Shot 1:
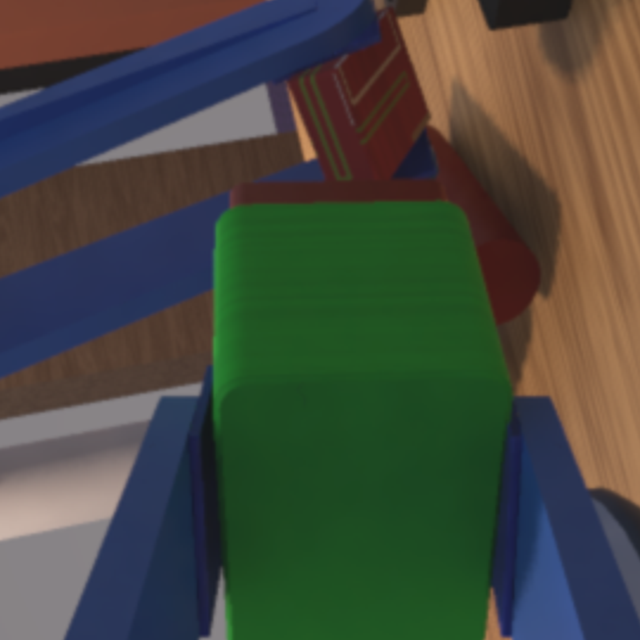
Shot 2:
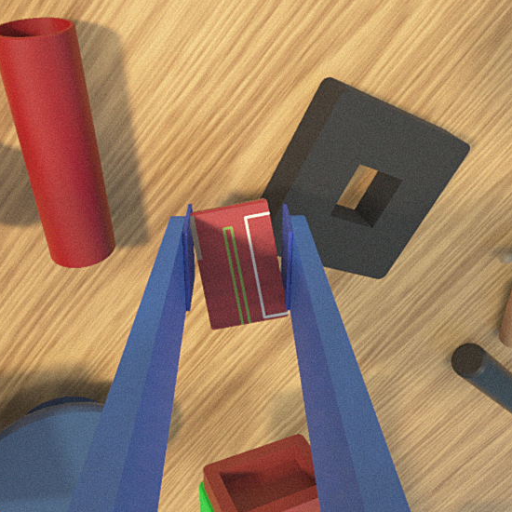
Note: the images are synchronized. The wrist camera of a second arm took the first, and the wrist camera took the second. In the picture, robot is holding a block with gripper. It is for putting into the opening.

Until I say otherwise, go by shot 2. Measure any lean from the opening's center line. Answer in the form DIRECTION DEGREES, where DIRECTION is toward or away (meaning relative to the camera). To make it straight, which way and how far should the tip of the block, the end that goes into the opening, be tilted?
away 18
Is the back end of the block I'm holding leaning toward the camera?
No.
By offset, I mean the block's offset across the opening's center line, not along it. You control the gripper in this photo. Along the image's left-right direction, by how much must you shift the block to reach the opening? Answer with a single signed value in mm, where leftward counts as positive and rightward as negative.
-6 mm
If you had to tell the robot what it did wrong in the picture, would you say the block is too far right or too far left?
I'd say it's too far left.
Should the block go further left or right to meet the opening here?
right
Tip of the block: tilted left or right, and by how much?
Right by 12°
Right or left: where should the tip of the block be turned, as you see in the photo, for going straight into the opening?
left
